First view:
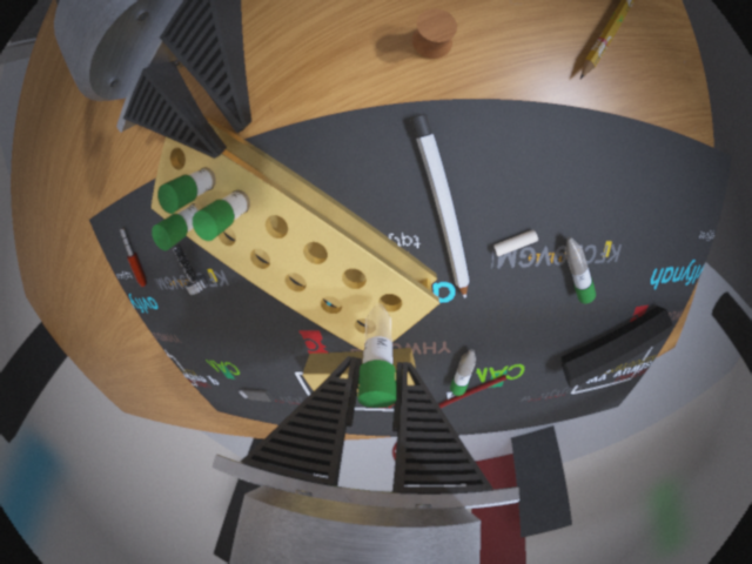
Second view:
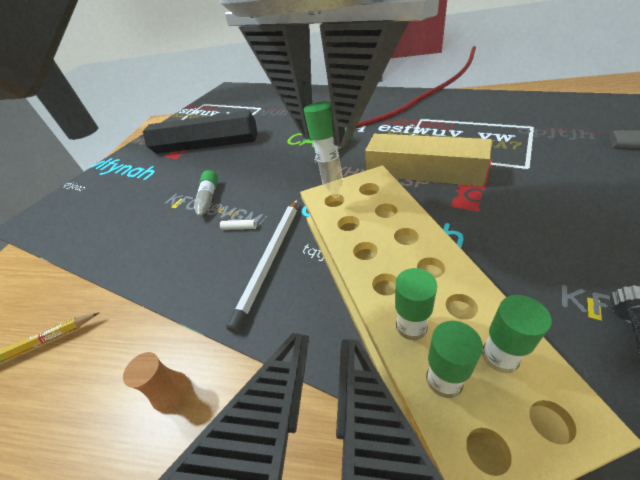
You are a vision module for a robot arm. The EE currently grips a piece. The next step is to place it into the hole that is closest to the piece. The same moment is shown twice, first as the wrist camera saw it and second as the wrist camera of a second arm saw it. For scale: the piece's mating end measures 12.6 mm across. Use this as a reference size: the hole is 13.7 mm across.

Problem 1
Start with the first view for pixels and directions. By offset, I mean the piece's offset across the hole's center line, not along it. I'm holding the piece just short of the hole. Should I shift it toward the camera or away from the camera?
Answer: I should shift it away from the camera.

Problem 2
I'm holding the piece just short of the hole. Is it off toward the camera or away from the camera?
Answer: It's off toward the camera.

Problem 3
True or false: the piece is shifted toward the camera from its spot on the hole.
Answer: True

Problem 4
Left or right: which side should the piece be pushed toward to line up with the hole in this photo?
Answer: right

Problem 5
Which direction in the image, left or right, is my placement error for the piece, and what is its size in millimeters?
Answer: Left, 6 mm

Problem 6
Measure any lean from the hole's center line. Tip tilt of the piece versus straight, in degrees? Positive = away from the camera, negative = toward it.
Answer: -2.3°

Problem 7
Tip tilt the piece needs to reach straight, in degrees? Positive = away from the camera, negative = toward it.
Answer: +2.3°

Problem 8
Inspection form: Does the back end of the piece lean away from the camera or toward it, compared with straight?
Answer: The back end leans 2.3° away from the camera.

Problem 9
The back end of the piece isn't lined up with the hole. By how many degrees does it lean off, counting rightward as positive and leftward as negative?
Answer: +5.8°

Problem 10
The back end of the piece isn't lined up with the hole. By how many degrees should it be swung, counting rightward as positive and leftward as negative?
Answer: -5.8°

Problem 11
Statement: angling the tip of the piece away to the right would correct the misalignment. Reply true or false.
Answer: true
